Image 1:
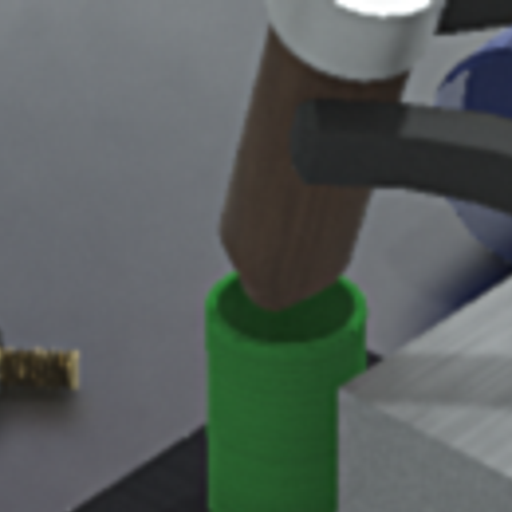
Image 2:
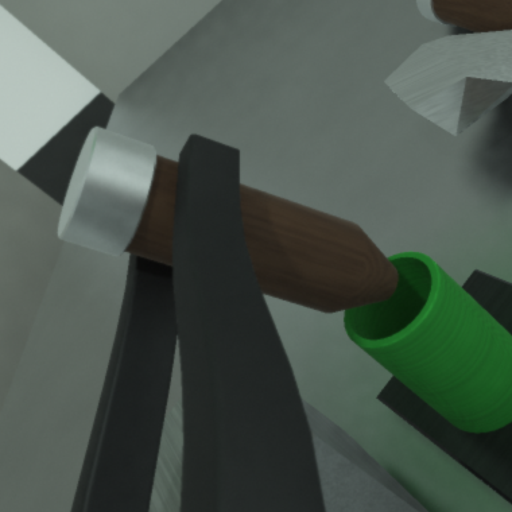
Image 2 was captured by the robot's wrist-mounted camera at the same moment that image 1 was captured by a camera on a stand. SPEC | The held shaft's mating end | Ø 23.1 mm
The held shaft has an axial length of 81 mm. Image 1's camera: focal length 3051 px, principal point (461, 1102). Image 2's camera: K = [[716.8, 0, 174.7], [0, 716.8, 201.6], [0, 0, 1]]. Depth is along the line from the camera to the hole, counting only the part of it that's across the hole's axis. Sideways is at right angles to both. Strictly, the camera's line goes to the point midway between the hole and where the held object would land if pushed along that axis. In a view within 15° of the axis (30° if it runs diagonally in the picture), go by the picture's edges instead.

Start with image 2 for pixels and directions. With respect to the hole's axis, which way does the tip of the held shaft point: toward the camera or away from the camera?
Toward
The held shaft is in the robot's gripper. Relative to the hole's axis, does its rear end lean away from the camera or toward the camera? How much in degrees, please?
Away, 4°
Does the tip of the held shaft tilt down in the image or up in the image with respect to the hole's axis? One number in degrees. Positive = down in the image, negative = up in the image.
-21
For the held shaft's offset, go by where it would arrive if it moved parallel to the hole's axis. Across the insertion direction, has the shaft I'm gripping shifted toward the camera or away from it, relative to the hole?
It has shifted away from the camera.
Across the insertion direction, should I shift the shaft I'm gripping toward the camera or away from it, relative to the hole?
I should shift it toward the camera.
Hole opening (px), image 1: (286, 304)
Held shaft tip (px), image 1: (271, 289)
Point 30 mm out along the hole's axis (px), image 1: (286, 147)
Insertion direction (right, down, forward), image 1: [-0.04, 0.68, 0.73]
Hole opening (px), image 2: (388, 297)
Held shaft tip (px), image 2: (387, 283)
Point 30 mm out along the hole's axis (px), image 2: (310, 227)
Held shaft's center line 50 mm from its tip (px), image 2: (203, 223)
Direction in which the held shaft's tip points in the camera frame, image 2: [0.92, 0.30, 0.24]
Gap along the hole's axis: 2 mm
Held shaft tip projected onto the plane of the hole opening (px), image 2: (392, 288)
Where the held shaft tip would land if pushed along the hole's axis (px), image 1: (271, 300)
